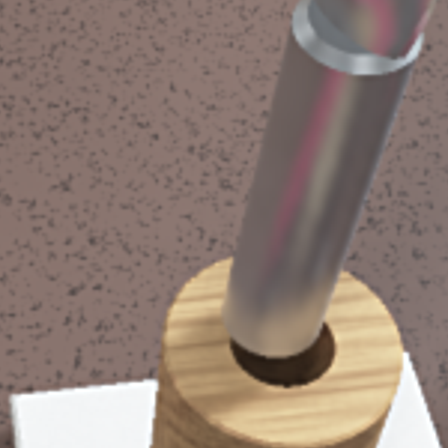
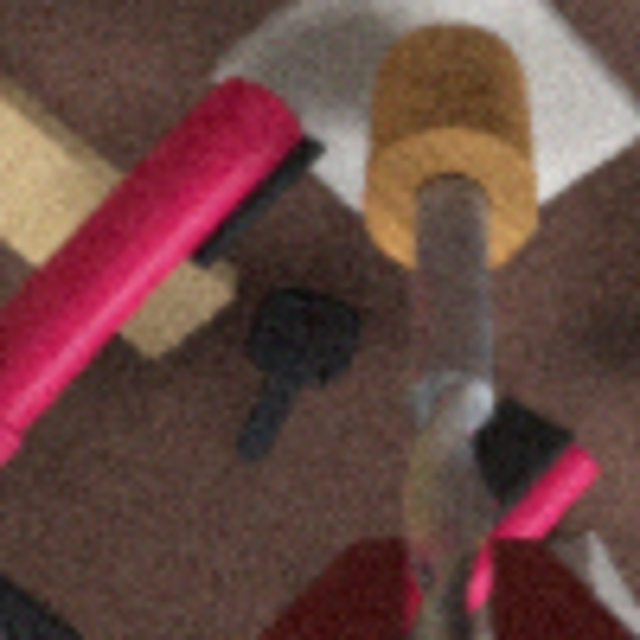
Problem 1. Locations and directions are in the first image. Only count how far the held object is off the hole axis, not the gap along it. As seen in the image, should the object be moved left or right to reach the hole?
Right
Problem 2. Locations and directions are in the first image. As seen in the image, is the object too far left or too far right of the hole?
Too far left
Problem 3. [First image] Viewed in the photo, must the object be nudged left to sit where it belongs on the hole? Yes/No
No
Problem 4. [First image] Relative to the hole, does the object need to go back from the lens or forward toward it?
Forward toward the lens, 0.6 mm.
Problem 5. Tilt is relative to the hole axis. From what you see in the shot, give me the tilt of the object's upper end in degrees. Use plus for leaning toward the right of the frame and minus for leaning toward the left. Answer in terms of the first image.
3°
